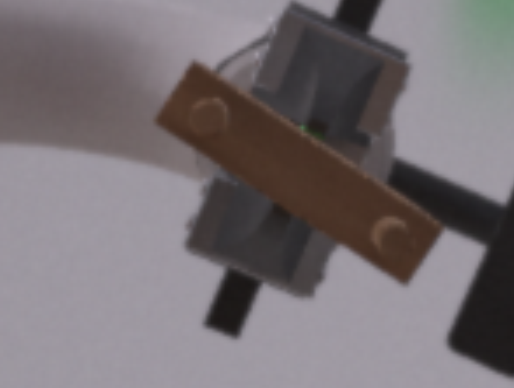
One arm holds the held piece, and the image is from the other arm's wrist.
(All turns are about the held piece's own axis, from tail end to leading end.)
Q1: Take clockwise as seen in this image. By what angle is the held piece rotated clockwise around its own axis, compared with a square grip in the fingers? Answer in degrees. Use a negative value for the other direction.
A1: 10.3
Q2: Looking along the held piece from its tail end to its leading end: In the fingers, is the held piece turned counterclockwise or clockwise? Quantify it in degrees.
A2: counterclockwise, 10.3°
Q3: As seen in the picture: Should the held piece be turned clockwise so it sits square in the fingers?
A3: no
